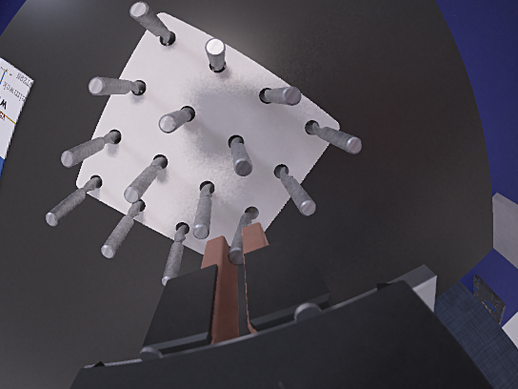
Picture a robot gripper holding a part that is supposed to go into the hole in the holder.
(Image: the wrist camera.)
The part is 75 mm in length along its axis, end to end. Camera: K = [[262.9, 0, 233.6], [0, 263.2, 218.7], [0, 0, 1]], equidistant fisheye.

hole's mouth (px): [251, 213]
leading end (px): [246, 216]
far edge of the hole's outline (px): [253, 219]
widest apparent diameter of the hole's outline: 15 px
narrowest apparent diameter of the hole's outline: 13 px
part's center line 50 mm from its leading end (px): [241, 238]
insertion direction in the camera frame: [-0.04, -0.45, 0.89]
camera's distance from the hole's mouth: 17.1 cm
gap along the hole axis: 0.07 cm
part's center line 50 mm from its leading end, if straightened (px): [255, 262]
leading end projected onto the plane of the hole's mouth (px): [246, 216]
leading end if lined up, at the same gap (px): [251, 213]
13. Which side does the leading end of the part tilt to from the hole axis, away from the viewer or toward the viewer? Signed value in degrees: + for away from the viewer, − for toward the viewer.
15.7
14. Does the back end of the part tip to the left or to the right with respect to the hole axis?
left
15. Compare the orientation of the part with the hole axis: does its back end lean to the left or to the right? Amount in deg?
left, 4.6°
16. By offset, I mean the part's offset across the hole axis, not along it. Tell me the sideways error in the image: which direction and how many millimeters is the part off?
Left, 3.5 mm
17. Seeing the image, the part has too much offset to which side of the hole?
The left
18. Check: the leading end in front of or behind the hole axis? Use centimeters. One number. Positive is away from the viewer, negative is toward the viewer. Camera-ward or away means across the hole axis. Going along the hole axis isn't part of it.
0.15
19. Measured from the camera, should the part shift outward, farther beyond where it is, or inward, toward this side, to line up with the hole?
Inward
